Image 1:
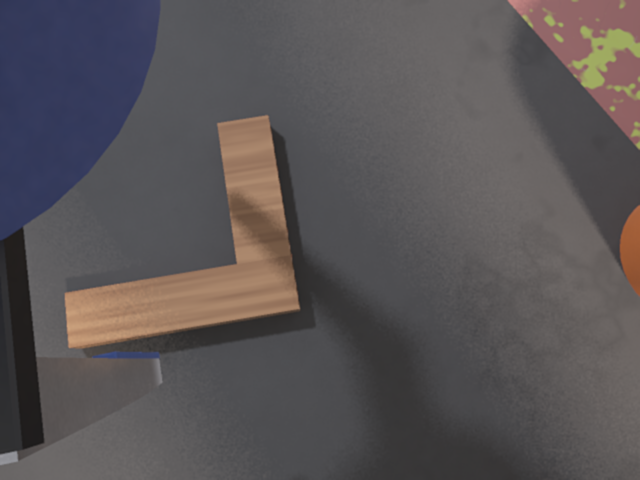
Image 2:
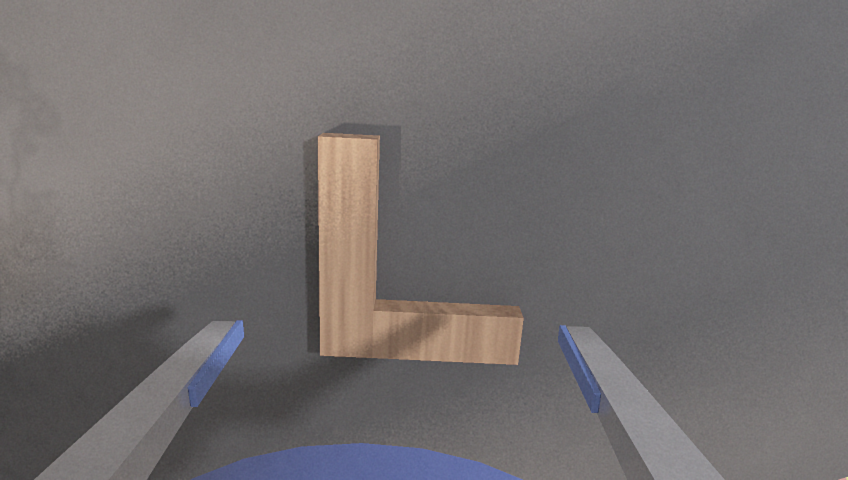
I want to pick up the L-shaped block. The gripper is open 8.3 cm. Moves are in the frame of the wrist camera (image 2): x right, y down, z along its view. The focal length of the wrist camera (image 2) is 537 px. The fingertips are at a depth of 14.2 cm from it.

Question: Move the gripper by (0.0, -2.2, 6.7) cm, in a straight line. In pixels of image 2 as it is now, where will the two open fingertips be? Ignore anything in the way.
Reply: (302, 242) and (515, 246)

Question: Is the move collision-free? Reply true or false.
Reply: false
